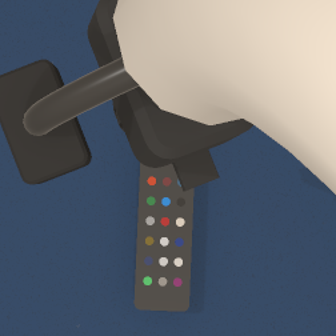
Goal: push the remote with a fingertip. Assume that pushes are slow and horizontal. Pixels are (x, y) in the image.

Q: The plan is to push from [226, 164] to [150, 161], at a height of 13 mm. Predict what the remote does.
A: It slides, and turns counterclockwise by about 25° (seen from above).
